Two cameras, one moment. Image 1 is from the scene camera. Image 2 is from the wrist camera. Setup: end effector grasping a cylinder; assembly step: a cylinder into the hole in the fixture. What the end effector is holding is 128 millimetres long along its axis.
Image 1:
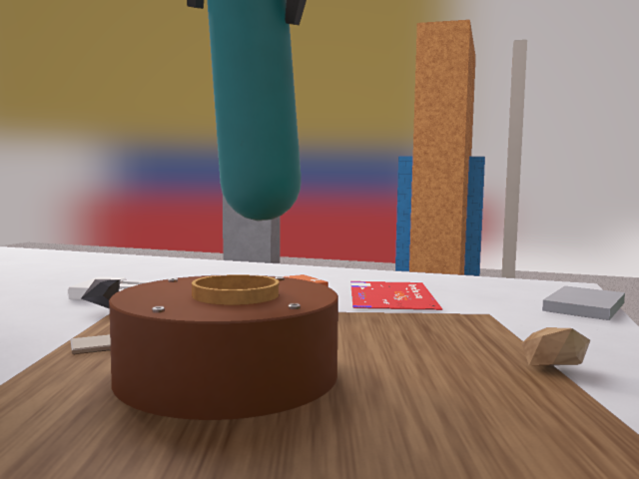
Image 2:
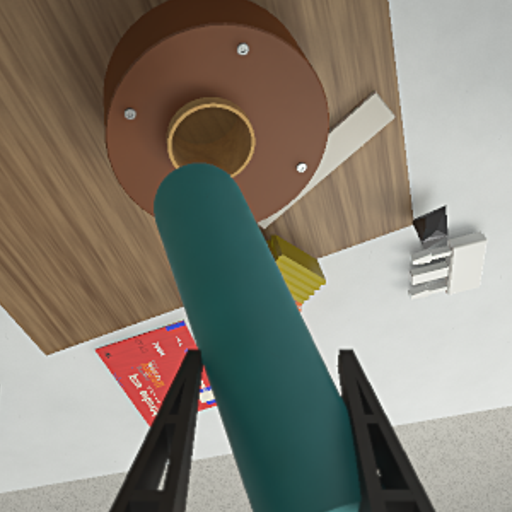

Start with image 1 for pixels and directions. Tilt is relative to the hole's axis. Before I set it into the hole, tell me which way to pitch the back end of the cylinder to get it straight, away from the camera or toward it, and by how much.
Toward the camera by 8°
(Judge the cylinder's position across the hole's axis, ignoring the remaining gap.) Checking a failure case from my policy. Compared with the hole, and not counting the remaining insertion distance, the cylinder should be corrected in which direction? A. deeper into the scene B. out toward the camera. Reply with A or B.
A
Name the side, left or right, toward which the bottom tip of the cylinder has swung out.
right
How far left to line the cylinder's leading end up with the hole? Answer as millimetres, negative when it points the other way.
11
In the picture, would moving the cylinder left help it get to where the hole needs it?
Yes
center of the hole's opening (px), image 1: [235, 281]
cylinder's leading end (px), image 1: [263, 220]
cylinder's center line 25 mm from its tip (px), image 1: [259, 154]
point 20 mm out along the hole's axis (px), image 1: [235, 230]
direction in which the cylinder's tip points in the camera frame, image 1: [0.08, 1.00, -0.03]
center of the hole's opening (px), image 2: [212, 145]
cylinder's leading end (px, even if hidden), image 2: [188, 182]
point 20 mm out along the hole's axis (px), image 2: [220, 173]
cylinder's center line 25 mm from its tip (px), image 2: [207, 229]
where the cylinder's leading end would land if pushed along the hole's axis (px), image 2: [180, 147]
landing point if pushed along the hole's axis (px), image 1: [263, 284]
